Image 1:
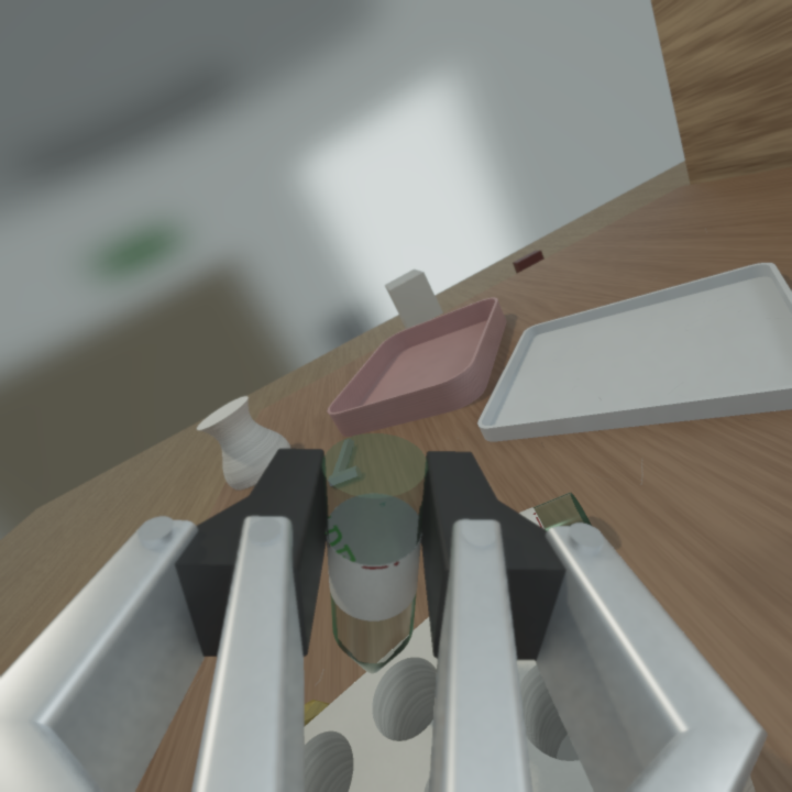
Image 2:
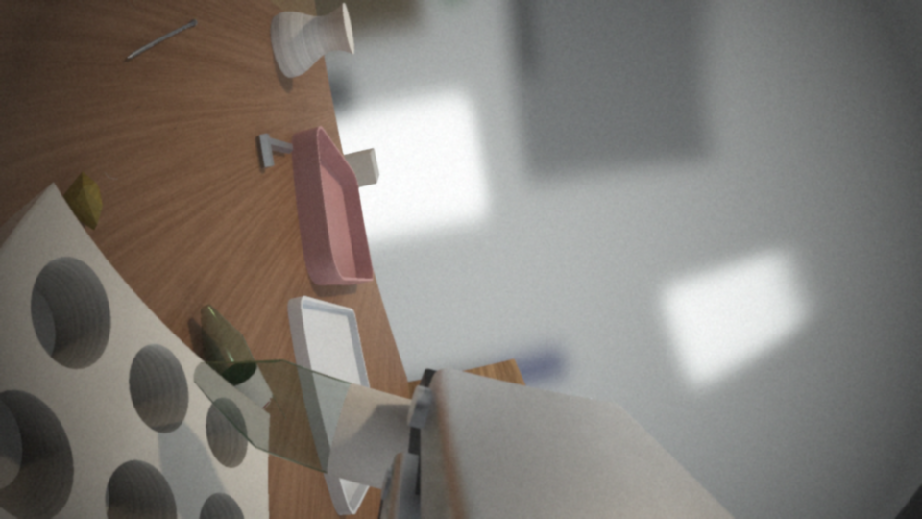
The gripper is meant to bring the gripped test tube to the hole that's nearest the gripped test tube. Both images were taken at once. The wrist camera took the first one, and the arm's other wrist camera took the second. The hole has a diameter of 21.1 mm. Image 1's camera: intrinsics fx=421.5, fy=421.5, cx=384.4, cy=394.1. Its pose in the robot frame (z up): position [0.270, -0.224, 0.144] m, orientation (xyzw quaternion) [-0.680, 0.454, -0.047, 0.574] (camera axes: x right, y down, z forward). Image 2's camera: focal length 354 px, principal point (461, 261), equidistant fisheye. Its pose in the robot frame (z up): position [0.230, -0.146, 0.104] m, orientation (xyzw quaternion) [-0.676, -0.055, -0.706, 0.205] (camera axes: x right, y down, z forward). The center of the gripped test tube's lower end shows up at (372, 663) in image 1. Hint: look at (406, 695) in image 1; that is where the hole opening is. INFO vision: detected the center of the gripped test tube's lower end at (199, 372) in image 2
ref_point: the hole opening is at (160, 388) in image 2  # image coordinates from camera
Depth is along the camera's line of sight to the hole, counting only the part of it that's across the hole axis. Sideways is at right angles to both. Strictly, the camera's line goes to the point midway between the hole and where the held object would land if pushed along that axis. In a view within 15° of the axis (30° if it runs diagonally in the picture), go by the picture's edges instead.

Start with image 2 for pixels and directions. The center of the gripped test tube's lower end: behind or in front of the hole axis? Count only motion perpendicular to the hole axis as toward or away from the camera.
in front

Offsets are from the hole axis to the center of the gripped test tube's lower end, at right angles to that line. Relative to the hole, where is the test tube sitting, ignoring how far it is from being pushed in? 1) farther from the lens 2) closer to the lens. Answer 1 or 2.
2

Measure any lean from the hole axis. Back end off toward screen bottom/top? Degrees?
Toward screen bottom, 27°

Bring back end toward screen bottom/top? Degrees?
Toward screen top, 27°

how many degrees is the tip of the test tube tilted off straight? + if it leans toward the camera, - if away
+11°

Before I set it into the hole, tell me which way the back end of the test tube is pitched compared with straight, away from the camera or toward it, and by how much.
Away from the camera by 11°
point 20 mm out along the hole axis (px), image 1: (371, 650)
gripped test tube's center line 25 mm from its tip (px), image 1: (373, 602)
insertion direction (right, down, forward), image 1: [0.46, 0.82, 0.34]
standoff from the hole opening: 14.6 mm
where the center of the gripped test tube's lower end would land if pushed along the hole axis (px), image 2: (156, 377)
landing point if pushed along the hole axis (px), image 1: (397, 696)

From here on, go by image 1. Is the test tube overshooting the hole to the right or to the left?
left

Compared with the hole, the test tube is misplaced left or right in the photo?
Left

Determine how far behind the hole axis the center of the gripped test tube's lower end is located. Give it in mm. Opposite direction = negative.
2.1
